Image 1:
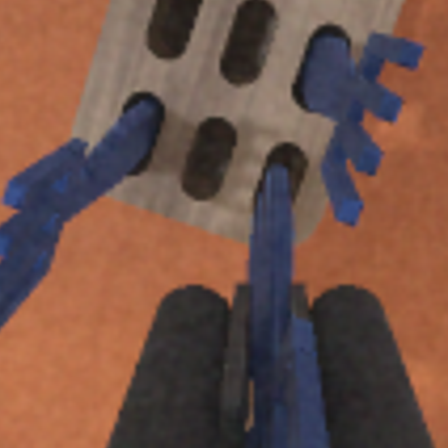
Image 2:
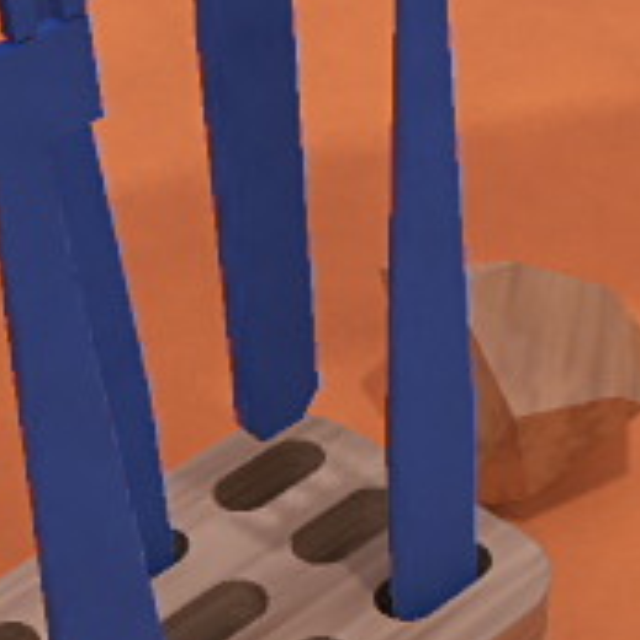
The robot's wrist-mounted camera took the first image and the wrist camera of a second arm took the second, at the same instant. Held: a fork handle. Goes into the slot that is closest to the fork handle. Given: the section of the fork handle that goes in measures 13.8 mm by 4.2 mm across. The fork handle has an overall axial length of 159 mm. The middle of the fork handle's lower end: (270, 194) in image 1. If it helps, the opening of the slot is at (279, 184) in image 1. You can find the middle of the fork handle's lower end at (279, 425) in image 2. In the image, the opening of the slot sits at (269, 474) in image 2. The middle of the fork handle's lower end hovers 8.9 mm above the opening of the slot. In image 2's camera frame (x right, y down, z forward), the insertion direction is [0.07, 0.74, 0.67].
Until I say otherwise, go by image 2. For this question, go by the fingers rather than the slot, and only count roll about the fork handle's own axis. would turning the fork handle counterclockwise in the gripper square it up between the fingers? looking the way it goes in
yes

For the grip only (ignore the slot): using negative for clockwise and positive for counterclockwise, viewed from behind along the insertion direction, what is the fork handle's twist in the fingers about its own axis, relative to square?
-19.6°

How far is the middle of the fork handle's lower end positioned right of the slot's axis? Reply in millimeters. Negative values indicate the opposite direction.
2.0

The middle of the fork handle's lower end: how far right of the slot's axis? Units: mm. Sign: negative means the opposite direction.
2.0
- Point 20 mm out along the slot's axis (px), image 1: (280, 200)
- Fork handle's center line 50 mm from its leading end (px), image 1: (270, 247)
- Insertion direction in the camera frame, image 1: [0.00, -0.30, 0.95]
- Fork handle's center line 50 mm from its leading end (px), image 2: (251, 97)
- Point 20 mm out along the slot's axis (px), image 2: (258, 360)
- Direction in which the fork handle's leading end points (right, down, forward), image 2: [0.06, 0.74, 0.67]
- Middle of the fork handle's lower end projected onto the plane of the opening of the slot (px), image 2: (283, 475)
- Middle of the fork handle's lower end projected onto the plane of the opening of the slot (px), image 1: (270, 187)

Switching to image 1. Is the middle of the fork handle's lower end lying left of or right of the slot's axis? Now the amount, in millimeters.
Left, 1.9 mm

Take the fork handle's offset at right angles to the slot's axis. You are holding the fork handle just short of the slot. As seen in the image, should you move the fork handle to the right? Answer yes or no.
Yes
